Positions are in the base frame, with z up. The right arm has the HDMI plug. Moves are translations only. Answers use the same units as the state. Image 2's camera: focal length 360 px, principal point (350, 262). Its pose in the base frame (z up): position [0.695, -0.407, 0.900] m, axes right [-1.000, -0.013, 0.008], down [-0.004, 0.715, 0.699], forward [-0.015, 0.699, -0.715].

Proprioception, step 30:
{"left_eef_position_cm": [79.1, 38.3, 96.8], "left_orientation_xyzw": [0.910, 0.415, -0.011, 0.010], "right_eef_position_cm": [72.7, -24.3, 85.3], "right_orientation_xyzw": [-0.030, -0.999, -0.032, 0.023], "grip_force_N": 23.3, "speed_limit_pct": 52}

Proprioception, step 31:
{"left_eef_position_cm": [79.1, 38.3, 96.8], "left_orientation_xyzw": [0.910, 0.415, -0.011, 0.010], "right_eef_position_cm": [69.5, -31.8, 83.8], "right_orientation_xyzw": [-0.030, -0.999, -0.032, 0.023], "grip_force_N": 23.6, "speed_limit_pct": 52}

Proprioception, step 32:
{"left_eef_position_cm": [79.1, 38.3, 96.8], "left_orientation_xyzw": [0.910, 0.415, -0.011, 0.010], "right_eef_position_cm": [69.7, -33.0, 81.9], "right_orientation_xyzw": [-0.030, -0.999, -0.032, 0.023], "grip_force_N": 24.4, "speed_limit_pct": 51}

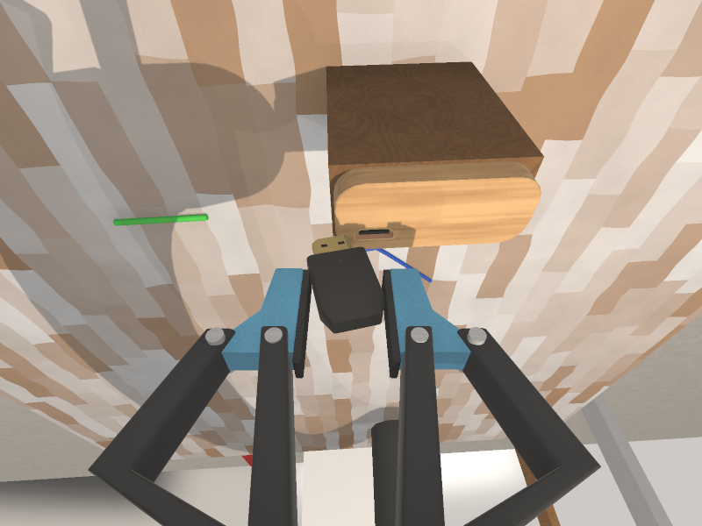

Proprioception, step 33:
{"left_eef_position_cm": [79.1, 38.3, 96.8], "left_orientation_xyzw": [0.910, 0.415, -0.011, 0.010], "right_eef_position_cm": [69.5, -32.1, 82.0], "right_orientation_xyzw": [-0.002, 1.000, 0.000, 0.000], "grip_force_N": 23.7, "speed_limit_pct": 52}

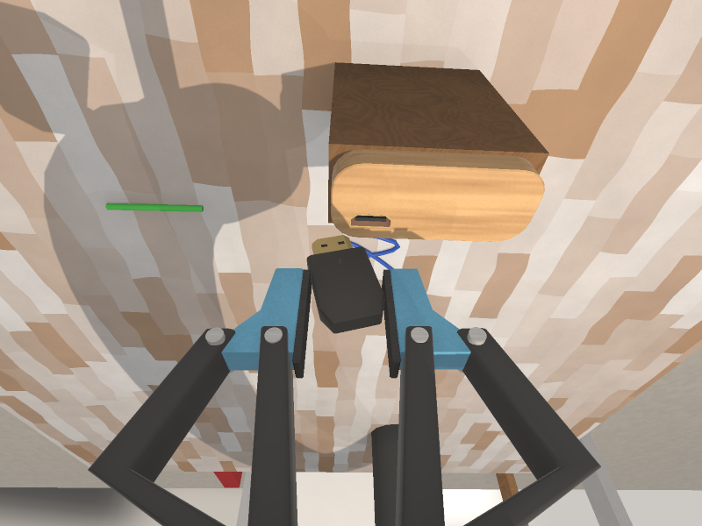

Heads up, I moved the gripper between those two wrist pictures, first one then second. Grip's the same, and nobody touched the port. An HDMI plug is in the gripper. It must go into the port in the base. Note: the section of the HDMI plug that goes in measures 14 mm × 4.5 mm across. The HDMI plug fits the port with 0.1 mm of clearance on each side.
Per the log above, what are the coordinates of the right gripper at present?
[69.5, -32.1, 82.0]

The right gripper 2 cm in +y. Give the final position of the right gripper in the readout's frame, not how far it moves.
[69.5, -30.1, 82.0]

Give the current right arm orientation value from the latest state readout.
[-0.002, 1.000, 0.000, 0.000]

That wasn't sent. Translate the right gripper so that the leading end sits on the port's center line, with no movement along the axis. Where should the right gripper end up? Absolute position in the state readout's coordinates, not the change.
[68.0, -32.9, 82.0]
